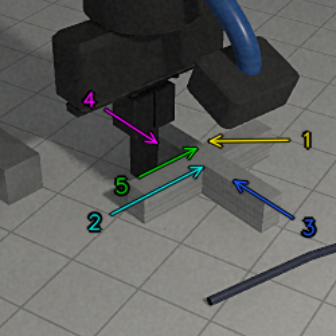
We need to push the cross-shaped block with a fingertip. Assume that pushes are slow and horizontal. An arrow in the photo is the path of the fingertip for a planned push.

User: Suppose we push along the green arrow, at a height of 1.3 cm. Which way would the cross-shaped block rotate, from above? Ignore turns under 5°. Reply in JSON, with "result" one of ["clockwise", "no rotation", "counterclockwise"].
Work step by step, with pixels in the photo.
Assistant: The push goes from (138, 177) to (195, 148).
In the photo, it goes mostly right.
The center of mass is at (202, 168).
The push's line passes above the center of mass.
Pushing right, above the center of mass, turns it clockwise.
Answer: {"result": "clockwise"}
